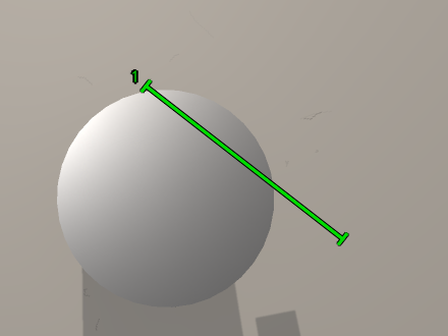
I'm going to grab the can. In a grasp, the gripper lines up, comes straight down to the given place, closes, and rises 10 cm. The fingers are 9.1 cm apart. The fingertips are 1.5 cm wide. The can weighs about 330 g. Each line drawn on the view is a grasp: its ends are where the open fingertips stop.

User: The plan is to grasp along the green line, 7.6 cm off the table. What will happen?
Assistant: It slips out as the fingers close.
